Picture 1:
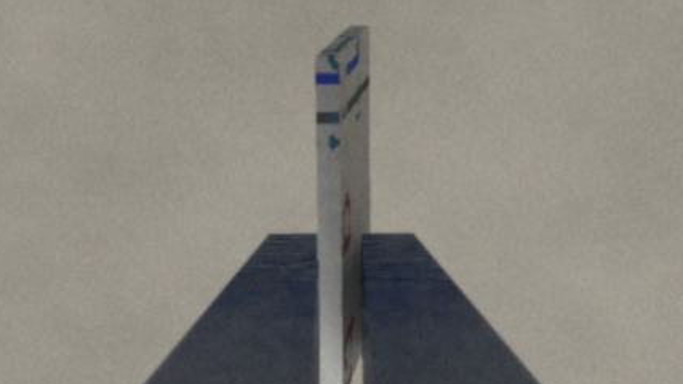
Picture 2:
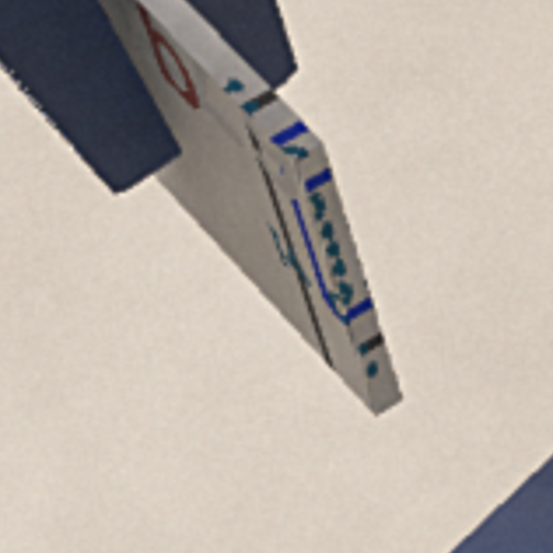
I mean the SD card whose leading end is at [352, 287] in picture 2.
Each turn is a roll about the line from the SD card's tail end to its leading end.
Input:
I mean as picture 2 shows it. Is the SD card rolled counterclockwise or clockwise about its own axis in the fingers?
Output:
Clockwise
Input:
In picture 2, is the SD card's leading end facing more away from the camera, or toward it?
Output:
Toward
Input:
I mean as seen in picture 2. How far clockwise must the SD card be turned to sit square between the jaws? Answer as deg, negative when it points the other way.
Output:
-7.2
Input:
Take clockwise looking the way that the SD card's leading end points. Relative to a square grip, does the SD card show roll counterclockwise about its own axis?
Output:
Yes
